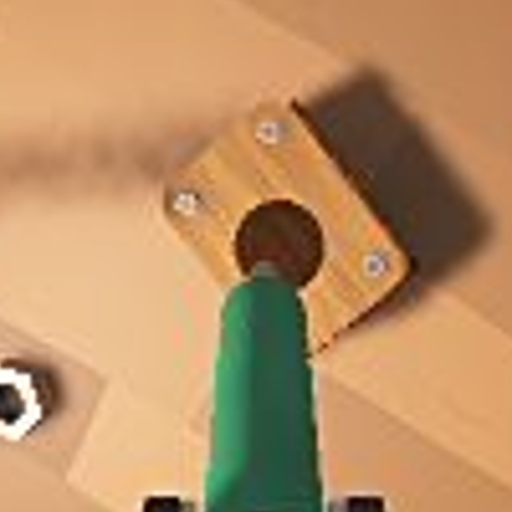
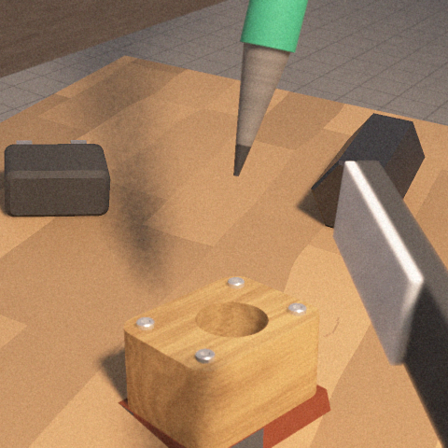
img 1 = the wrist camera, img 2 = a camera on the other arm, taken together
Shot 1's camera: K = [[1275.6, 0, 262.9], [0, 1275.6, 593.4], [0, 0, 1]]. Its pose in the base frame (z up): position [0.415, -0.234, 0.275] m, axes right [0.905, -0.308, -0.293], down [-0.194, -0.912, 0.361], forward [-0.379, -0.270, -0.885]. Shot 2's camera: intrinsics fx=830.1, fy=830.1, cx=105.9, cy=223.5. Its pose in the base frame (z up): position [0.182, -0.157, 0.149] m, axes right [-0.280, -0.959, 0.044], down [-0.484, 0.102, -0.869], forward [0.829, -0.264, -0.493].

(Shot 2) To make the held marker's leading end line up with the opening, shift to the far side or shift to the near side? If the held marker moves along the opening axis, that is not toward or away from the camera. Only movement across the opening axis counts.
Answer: Near side

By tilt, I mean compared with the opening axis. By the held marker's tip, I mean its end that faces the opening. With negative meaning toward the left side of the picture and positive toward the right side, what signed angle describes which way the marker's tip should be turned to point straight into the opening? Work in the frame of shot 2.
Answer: +13°

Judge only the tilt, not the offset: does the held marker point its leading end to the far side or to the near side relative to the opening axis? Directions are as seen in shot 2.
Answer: Near side

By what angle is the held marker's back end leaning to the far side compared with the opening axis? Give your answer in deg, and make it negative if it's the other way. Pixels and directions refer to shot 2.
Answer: 12

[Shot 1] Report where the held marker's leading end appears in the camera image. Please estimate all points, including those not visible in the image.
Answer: [263, 260]

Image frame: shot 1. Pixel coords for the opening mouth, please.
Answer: [279, 247]

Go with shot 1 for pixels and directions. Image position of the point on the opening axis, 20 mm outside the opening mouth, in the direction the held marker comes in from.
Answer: [261, 249]

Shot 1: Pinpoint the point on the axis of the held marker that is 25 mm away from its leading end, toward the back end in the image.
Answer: [263, 306]

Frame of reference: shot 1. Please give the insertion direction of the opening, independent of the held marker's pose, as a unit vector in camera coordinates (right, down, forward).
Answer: [0.17, -0.27, 0.95]

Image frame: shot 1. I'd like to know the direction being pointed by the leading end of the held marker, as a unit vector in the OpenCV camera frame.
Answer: [0.00, -0.51, 0.86]

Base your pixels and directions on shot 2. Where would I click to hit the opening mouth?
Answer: [231, 319]

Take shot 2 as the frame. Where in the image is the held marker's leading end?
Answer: [236, 175]

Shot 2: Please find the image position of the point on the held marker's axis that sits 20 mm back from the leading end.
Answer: [256, 93]

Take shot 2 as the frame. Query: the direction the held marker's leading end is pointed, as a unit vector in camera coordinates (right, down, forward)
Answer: [-0.20, 0.96, 0.22]

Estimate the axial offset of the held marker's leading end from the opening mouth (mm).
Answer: 37.0

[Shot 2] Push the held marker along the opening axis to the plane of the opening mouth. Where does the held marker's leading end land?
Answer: [235, 312]

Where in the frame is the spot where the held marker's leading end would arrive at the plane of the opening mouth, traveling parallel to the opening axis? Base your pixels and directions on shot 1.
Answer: [295, 255]

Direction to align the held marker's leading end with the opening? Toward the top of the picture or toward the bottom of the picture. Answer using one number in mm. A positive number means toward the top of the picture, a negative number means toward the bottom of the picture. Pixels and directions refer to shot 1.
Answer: 1.5

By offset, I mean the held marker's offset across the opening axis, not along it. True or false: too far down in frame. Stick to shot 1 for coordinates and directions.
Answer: True

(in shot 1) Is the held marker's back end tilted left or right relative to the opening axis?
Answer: Right
